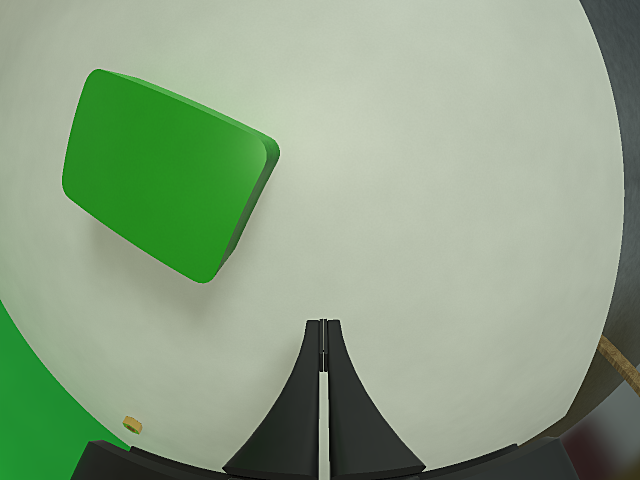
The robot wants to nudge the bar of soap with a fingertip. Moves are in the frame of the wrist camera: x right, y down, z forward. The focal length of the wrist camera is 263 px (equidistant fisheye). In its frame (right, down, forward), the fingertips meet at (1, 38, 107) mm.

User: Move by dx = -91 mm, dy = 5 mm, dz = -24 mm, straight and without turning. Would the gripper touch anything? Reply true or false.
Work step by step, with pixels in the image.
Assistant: Path of the gripper's tip: (323, 328) to (112, 337)
Height above the table: 13 mm to 38 mm
Nothing is in the way.
Answer: false

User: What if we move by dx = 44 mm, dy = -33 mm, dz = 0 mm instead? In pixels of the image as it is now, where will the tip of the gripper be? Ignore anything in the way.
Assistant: (426, 250)

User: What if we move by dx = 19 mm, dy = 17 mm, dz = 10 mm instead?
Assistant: (362, 353)

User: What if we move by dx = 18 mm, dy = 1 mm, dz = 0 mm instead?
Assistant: (364, 330)

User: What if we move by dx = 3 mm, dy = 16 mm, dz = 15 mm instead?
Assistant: (328, 348)

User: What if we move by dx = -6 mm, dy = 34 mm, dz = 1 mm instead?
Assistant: (310, 392)

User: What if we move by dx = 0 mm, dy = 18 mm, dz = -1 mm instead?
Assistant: (323, 365)

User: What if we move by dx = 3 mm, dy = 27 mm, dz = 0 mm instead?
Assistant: (330, 382)
